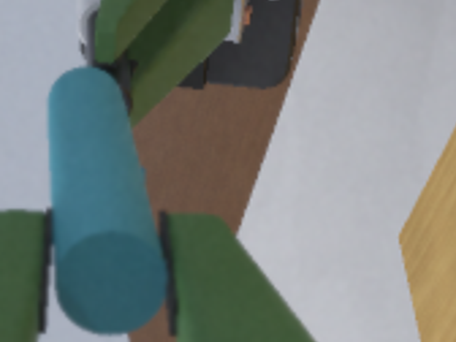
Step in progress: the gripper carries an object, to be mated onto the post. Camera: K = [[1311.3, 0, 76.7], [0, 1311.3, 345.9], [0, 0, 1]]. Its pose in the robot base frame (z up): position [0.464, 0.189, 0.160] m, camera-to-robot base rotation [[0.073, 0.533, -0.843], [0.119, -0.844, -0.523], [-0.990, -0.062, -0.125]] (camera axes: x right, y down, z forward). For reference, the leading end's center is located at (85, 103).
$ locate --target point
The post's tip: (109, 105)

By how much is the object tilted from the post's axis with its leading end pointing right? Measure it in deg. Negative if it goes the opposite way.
-2.3
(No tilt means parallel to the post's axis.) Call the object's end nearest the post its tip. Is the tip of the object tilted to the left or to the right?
The tip is tilted to the left.
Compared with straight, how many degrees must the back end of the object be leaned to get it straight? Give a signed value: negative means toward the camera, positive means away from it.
+6.3°
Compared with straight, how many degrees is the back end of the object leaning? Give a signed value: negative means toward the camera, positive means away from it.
-6.3°
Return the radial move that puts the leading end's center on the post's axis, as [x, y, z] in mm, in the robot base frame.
[0.3, -0.2, -4.2]
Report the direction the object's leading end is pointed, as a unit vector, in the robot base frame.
[-0.99, -0.11, -0.05]
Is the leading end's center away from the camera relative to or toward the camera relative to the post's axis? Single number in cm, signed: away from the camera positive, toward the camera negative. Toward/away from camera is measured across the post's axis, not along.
-0.08
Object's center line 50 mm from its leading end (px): (99, 200)
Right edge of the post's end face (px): (129, 105)
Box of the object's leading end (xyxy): [47, 66, 122, 139]
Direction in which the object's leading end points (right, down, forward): [-0.03, -0.43, 0.90]
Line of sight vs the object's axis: 15.1°
